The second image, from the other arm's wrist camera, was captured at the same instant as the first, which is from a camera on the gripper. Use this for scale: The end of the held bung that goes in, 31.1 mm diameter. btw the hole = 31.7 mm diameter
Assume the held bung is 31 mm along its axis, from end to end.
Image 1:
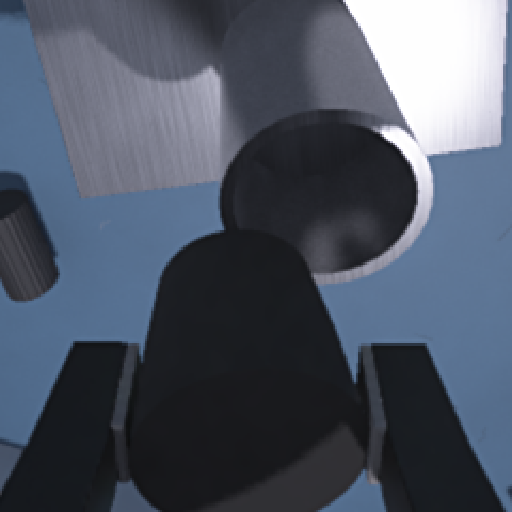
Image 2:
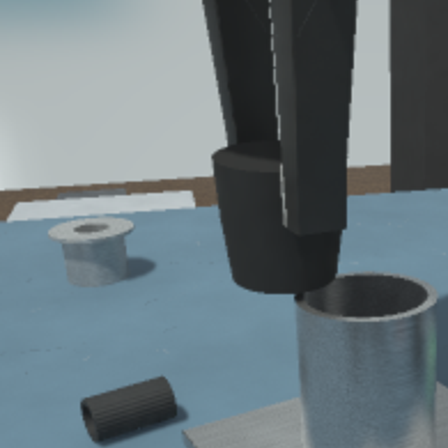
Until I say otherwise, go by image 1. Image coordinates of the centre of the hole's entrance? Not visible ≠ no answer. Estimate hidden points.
(326, 202)

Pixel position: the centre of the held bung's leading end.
(235, 291)

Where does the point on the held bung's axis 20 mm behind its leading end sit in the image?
(244, 386)

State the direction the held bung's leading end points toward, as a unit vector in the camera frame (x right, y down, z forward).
[-0.09, -0.43, 0.90]

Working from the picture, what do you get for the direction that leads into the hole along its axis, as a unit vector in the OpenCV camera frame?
[-0.03, -0.44, 0.90]

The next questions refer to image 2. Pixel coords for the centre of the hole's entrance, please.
(366, 294)

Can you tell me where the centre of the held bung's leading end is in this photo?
(284, 274)

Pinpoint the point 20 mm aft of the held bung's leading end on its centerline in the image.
(281, 199)

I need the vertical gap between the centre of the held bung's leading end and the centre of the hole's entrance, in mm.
3 mm

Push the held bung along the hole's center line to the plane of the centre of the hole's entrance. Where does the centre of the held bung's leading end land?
(285, 286)

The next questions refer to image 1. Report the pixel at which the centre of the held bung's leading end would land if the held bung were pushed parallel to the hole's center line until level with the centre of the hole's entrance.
(235, 278)

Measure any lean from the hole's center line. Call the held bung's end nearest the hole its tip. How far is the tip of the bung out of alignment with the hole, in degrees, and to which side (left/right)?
3 degrees, left

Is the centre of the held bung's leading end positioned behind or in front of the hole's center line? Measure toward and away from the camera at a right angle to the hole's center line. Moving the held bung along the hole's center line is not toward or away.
Behind
